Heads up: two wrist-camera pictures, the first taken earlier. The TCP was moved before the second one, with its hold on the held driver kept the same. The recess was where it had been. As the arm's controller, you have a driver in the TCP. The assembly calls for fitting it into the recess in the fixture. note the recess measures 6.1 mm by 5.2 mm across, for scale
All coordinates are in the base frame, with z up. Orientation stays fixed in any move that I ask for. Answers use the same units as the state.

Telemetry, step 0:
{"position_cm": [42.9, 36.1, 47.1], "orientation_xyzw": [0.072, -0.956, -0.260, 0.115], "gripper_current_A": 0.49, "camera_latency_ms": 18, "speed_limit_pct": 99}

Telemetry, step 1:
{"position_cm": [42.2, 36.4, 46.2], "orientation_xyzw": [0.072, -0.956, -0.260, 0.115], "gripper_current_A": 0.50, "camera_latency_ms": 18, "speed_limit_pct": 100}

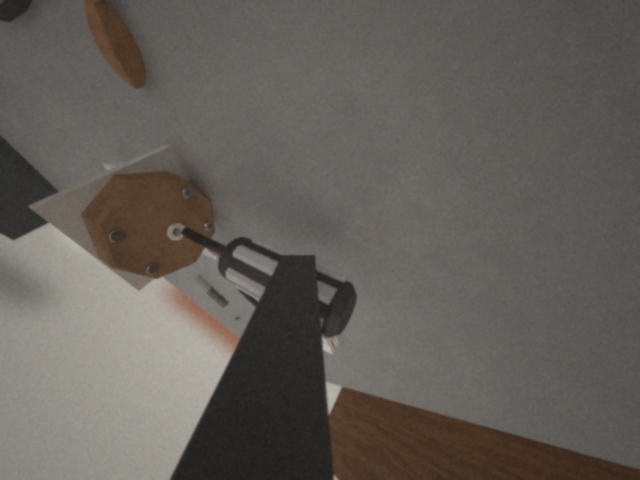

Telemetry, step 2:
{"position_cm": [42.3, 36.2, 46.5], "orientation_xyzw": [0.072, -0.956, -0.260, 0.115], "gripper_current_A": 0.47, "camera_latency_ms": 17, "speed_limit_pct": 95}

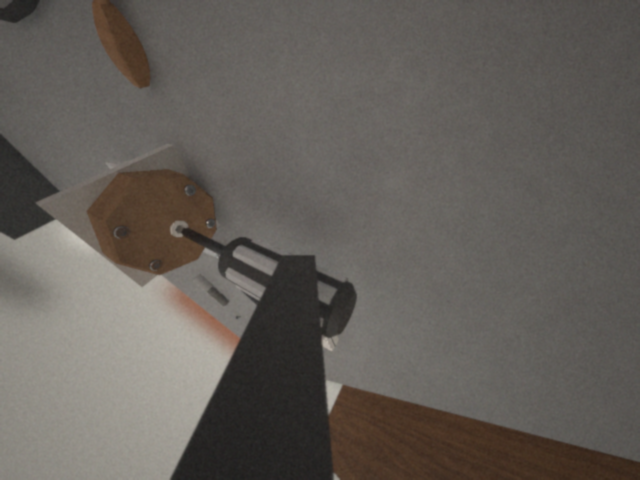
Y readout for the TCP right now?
36.2

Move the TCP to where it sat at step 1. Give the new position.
[42.2, 36.4, 46.2]

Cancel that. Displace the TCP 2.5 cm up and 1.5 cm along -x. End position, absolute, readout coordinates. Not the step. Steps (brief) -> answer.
Now at [42.3, 36.2, 46.5]
Move by [-1.5, 0.0, 2.5]
x: 42.3 - 1.5 = 40.8
y: 36.2 + 0.0 = 36.2
z: 46.5 + 2.5 = 49.0
Answer: [40.8, 36.2, 49.0]
